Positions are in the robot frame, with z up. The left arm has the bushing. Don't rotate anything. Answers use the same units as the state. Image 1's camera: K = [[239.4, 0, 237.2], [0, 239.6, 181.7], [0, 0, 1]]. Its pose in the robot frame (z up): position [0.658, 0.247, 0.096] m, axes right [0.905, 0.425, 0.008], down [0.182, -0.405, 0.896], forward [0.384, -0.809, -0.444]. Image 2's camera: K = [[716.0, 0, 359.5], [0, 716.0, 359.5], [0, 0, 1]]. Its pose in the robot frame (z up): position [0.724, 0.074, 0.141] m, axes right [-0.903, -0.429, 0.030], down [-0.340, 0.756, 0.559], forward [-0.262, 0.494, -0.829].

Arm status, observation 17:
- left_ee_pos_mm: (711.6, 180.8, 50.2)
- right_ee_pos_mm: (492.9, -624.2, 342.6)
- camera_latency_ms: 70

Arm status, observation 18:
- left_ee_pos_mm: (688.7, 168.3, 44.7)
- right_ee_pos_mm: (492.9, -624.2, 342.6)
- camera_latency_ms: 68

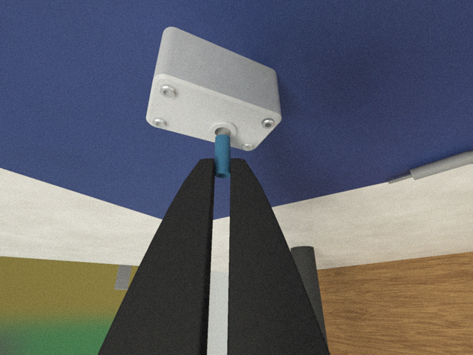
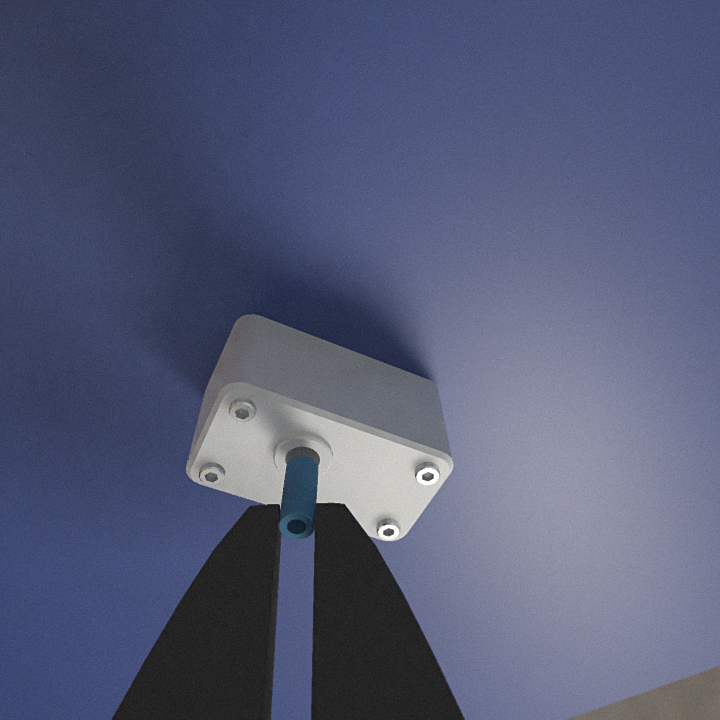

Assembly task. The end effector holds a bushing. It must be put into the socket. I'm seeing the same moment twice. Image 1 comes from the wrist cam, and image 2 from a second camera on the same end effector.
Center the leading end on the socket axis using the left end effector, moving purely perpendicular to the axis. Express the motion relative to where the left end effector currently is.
(-0.1, 0.3, 0.0)

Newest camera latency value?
68 ms

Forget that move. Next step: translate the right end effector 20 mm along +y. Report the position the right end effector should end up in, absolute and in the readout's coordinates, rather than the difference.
(492.9, -604.2, 342.6)
